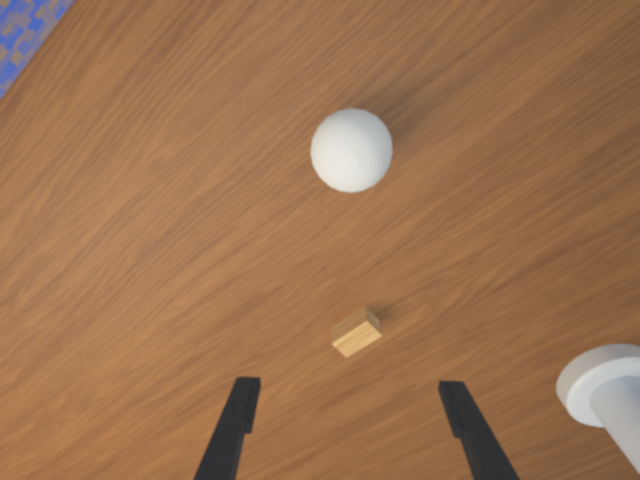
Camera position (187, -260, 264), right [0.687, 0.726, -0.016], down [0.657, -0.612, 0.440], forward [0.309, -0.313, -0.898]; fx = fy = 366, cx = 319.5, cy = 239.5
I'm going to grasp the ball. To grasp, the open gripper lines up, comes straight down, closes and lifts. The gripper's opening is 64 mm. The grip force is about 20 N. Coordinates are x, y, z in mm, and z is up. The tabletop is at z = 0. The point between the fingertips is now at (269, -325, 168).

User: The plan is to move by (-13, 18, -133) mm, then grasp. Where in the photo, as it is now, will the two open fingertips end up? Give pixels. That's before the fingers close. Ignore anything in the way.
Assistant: (297, 200) and (394, 201)

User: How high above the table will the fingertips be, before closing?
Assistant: 35 mm

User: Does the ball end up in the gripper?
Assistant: No

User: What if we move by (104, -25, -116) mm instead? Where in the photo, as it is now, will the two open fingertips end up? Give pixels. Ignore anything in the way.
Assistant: (364, 350) and (449, 351)

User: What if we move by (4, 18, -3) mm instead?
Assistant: (304, 355) and (483, 359)

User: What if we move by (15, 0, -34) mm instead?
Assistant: (296, 339) and (436, 342)

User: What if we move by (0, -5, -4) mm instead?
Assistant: (254, 377) and (424, 381)

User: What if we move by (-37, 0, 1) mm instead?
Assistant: (177, 323) and (372, 327)

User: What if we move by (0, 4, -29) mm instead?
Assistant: (278, 322) and (427, 325)

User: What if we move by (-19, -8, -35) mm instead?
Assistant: (230, 305) and (376, 307)

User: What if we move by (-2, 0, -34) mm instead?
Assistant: (269, 318) and (414, 321)
